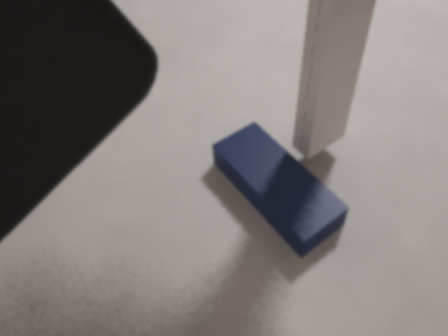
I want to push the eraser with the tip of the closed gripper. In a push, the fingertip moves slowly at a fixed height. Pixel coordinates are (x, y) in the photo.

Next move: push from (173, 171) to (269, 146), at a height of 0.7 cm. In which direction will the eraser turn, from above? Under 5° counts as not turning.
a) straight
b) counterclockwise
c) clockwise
c
